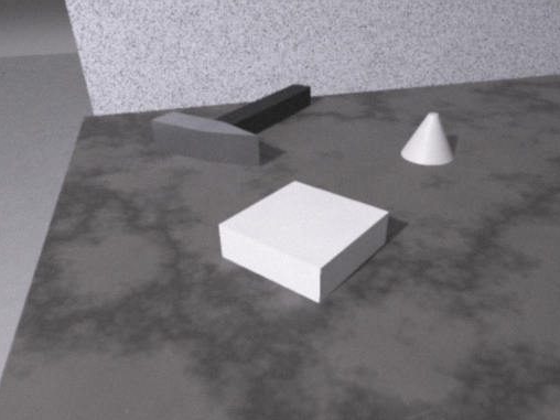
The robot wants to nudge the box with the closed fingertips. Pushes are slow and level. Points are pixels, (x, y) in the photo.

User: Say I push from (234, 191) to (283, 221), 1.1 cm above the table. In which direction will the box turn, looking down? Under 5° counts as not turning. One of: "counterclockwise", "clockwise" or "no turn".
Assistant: no turn
